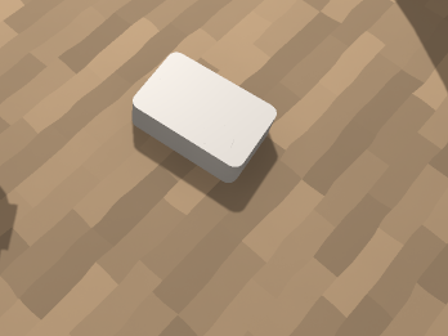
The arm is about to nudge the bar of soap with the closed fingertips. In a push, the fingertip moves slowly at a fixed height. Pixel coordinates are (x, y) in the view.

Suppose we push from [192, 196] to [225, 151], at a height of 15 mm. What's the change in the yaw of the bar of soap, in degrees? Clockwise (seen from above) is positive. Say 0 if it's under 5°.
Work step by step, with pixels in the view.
In the view, it goes mostly up.
The center of mass is at [201, 116].
The push's line passes right of the center of mass.
Pushing up, right of the center of mass, turns it counterclockwise.
Answer: -26
